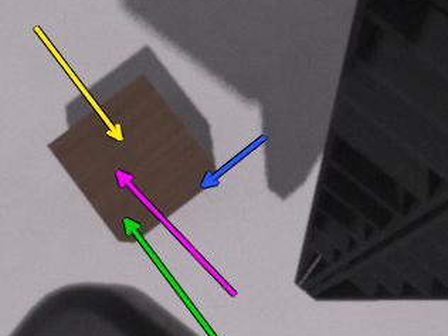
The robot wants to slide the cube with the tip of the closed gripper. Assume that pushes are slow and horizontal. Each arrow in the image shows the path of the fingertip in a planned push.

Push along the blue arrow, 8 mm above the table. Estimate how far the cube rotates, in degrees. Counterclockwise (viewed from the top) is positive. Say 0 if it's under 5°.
-17
